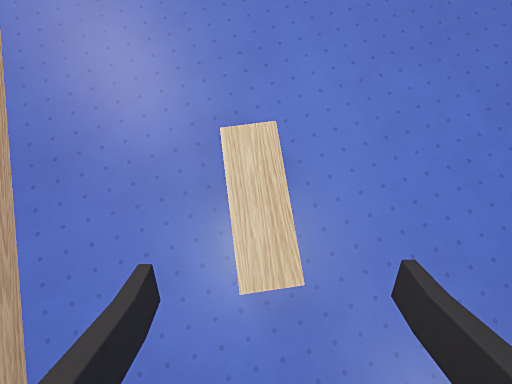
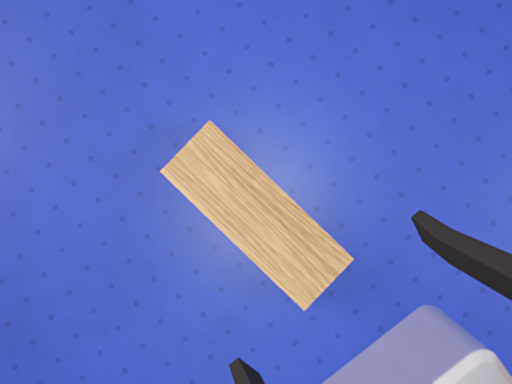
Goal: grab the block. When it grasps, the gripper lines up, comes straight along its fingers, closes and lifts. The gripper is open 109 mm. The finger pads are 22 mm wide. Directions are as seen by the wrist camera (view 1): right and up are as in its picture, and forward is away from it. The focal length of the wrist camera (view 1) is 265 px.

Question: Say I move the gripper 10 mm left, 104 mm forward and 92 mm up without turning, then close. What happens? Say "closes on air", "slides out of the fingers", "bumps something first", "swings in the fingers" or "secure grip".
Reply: secure grip

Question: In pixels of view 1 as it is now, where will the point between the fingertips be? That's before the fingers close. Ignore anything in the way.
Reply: (255, 130)

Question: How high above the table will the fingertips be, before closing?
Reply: 41 mm
